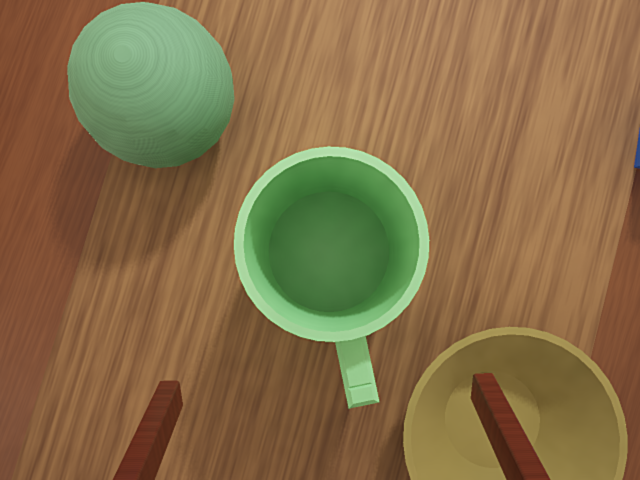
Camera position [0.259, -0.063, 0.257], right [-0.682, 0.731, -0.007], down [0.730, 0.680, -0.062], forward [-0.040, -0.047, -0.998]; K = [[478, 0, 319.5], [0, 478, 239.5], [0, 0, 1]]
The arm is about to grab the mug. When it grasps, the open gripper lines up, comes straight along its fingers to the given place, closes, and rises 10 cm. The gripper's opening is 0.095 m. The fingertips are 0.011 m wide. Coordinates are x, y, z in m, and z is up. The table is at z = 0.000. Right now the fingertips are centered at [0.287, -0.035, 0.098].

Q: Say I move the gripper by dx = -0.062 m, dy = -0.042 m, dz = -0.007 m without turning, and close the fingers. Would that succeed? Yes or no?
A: No

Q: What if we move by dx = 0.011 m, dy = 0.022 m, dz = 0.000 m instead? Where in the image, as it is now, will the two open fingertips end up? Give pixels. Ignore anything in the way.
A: [207, 466] and [499, 460]

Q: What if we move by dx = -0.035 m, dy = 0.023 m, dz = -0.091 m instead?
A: [312, 329] and [495, 324]

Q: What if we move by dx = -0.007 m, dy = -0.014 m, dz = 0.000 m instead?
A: [165, 348] and [453, 341]

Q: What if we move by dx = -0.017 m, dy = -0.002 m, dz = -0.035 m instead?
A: [234, 336] and [470, 330]

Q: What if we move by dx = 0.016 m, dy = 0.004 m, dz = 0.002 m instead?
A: [154, 439] and [449, 432]

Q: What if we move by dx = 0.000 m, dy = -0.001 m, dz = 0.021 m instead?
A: [157, 410] and [492, 403]
